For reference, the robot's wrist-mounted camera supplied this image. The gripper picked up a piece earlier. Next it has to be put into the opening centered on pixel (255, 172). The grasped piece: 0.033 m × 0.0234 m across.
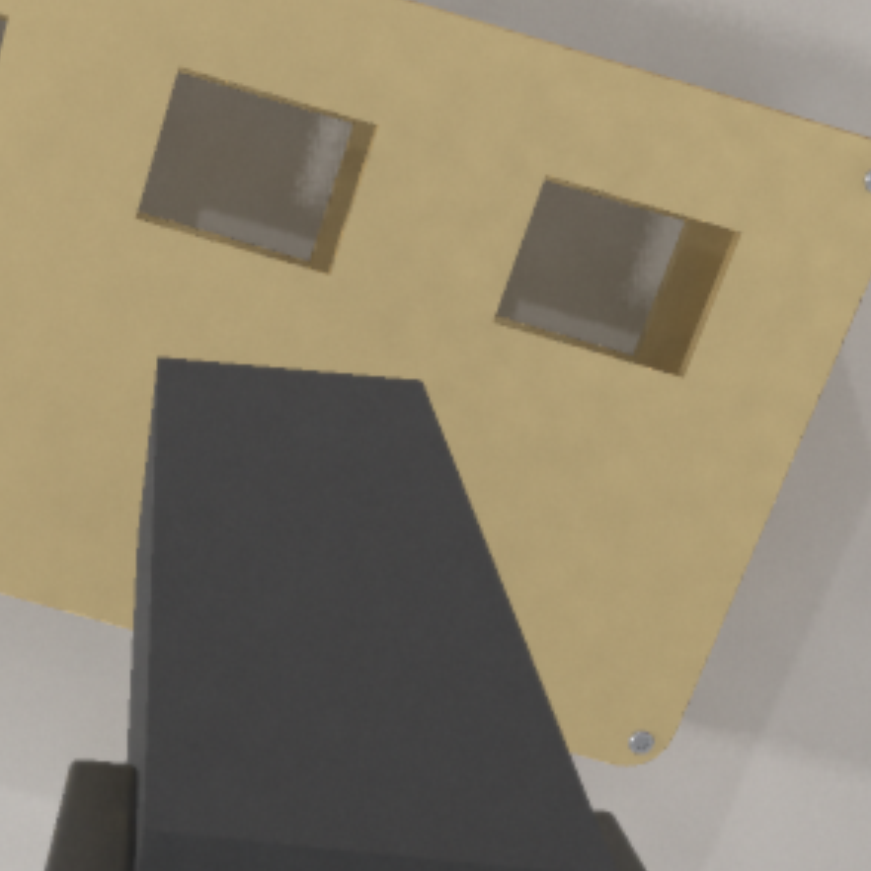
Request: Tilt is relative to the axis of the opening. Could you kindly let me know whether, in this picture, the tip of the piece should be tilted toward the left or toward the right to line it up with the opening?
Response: The tip should be tilted toward the left.
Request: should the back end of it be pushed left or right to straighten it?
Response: right
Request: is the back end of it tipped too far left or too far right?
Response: left
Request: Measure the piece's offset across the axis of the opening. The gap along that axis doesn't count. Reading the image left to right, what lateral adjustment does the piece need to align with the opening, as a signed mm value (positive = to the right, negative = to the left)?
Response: +2.6 mm
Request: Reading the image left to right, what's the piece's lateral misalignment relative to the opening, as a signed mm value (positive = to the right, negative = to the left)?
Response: -2.6 mm
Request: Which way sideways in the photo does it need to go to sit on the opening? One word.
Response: right
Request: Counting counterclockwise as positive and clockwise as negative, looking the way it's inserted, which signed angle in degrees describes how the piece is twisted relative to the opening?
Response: 11°
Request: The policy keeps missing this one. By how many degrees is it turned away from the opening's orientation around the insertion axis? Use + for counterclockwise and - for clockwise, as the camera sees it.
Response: 11°
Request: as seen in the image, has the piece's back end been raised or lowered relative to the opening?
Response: it's been lowered.
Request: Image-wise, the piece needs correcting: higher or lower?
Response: Higher
